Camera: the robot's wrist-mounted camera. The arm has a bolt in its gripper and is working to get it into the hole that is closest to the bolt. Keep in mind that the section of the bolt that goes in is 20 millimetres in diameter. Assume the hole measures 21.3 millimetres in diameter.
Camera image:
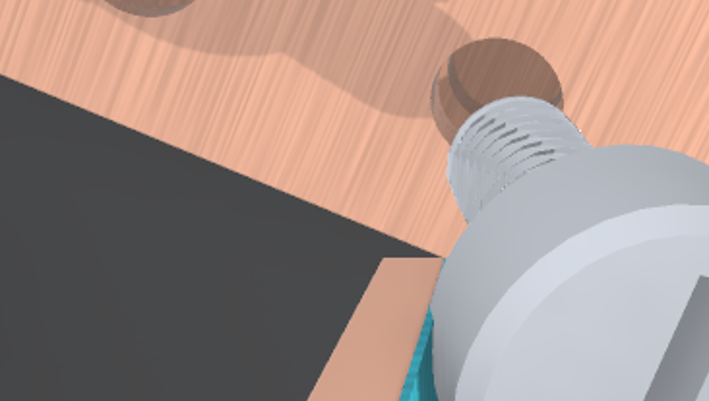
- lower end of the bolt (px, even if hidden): [514, 158]
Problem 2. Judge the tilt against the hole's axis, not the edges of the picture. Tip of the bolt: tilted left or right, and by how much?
Left by 17°
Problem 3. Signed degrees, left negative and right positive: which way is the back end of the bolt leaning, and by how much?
+17°
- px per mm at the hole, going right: 6.3
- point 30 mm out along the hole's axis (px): [472, 172]
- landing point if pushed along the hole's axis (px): [526, 114]
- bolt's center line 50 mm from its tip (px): [619, 333]
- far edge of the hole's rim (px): [478, 161]
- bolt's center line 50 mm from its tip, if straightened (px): [466, 340]
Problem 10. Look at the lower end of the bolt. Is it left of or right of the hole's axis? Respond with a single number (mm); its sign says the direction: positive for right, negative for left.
5
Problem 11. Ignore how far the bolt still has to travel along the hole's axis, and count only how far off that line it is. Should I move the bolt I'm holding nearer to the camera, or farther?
I should move it nearer.
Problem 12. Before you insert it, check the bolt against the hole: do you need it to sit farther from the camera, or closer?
Closer
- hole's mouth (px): [497, 102]
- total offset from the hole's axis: 5 mm
